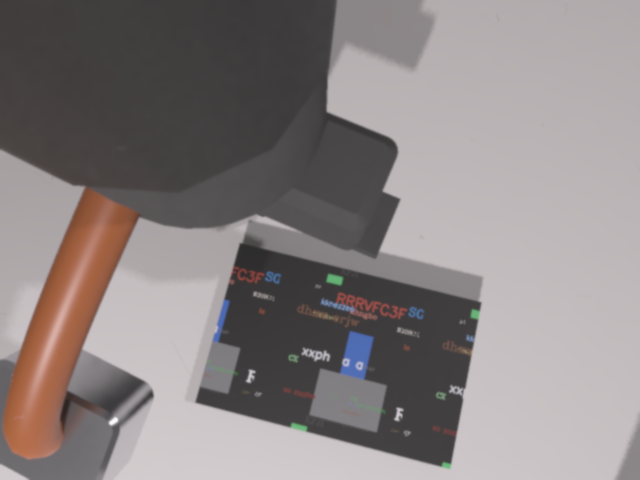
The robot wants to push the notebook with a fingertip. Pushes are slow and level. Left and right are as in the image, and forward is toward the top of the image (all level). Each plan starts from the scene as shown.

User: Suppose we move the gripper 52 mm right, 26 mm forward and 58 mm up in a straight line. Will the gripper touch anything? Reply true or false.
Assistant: false

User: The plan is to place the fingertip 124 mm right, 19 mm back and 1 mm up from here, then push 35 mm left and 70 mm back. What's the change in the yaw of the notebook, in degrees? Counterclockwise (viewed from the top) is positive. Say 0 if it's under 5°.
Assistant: -26

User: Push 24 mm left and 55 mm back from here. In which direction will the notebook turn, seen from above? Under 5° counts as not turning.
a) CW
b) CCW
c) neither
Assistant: b

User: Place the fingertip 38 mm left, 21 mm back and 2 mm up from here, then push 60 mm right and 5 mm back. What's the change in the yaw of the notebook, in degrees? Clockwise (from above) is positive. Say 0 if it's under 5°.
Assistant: 17

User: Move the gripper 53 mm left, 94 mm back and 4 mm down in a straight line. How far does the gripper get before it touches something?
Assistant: About 18 mm

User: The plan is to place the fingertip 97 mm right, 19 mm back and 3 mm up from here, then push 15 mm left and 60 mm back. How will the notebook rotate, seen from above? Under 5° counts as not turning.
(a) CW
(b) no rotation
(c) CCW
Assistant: a

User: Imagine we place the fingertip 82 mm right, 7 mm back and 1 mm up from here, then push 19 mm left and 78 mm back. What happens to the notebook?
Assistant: It slides, and turns clockwise by about 25° (seen from above).

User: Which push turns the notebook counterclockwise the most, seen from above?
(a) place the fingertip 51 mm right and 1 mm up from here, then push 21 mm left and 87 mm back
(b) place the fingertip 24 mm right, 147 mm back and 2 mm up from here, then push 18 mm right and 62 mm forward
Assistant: (a)

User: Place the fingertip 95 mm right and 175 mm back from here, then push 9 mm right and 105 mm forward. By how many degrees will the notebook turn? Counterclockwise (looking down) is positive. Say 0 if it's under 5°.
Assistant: 34

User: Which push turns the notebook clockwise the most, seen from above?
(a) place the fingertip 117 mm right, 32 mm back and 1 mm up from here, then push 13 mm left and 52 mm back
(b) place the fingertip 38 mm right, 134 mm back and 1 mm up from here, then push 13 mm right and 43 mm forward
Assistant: (a)

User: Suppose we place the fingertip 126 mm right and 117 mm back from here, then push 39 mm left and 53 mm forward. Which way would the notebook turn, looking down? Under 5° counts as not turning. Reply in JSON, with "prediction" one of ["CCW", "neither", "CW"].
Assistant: {"prediction": "CCW"}

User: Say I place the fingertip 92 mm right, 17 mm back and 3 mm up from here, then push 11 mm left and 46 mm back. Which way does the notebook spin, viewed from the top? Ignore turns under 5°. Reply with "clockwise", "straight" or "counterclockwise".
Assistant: clockwise
